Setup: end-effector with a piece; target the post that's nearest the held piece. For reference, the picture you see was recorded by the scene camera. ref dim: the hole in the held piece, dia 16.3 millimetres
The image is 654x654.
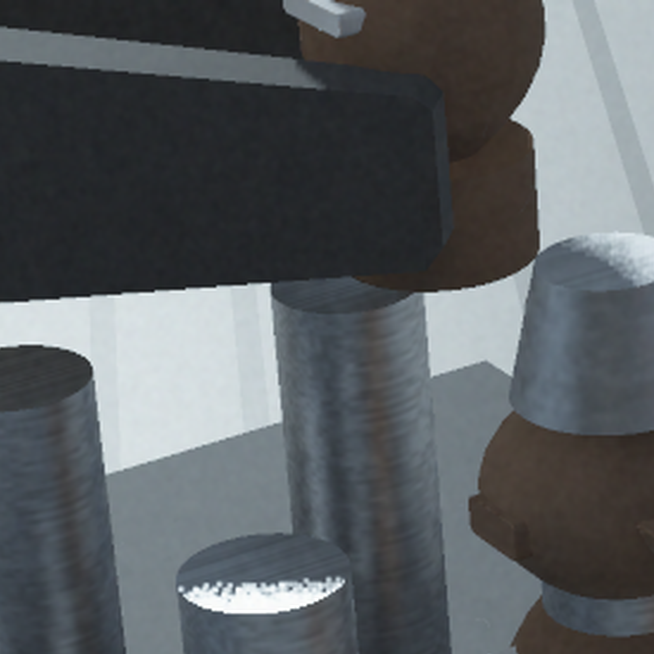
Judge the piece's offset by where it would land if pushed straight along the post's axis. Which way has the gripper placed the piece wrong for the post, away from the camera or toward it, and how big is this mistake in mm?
Toward the camera, 1.0 mm.

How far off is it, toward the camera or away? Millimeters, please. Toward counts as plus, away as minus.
+1.0 mm

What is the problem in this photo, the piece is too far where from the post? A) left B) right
B
